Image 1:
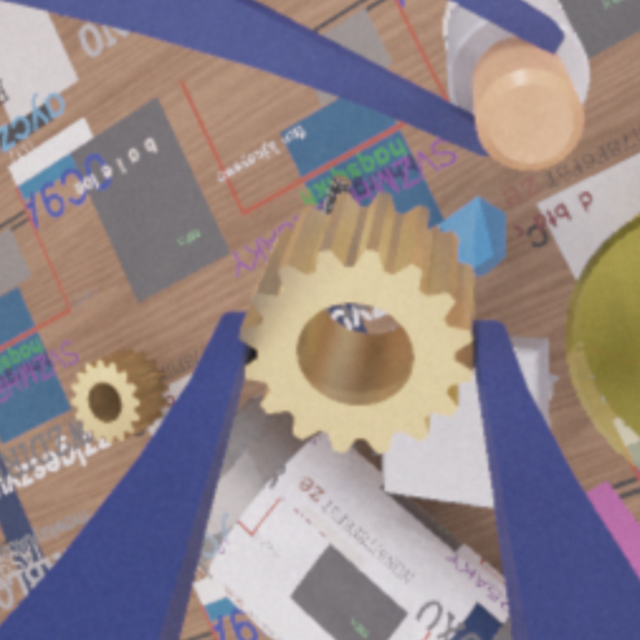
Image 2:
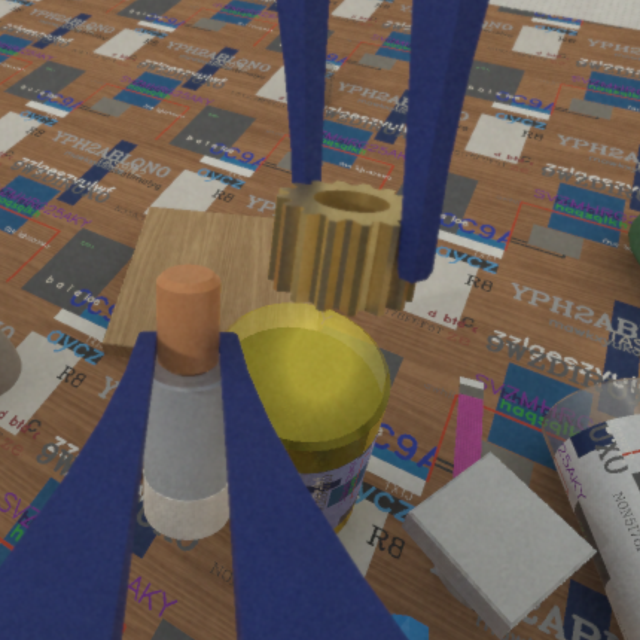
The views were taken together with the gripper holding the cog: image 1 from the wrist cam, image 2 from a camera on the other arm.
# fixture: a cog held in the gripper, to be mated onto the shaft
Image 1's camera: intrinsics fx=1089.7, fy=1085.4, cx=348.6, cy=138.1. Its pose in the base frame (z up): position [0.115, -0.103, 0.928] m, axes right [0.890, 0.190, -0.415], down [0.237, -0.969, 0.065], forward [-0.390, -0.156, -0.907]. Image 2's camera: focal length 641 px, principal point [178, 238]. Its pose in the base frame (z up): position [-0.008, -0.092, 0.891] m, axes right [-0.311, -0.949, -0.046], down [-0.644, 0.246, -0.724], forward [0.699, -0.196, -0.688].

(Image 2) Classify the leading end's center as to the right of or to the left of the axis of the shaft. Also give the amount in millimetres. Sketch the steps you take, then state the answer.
Leading end at [338, 283], shaft at [188, 273]
Gap along the axis ≈ 1.2 mm
Pushed straight on, it lands at [338, 289]
Its miss has a component of 150.2 px to the right
Scale that way ≈ 4.9 px/mm
Offset = 150.2 / 4.9 = 30.7 mm
Answer: Right, 30.7 mm
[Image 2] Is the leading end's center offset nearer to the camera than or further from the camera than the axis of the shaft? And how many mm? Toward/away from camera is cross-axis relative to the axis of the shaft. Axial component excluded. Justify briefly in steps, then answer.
Image 2: leading end at [338, 283], shaft at [188, 273]
Image 1: leading end at [369, 287], shaft at [530, 124]
Let g be the gap along the axis, d the offset away from image 2's camera, and s the offset to the right in image 2
s ≈ 30.6 mm
In image 2 it looks -1.8 mm out along the axis: 0.92 g + 0.38 d - 0.05 s = -1.8
In image 1 it looks 15.5 mm out along the axis: 0.31 g + 0.75 d + 0.59 s = 15.5
Solving: g = 1.3 mm, d = -4.0 mm
Answer: Nearer, 4.0 mm
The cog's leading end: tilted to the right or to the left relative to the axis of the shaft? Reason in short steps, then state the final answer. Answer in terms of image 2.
Leading end at [338, 283]
10 mm back along its center line: [346, 236]
If it were straight, that would be at [343, 236]
The difference has a component of 2.9 px to the right
At about 5.29 px/mm, that's 2.9 / 5.29 = 0.5 mm
Its tail end leans asin(0.5 / 10) = 3° that way, so its leading end points to the left
Answer: Left
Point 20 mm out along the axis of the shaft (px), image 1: [546, 178]
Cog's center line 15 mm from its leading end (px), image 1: [357, 345]
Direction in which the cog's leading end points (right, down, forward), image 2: [-0.05, 0.93, 0.35]
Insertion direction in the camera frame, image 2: [0.00, 0.94, 0.33]
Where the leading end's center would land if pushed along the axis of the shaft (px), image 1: [370, 283]
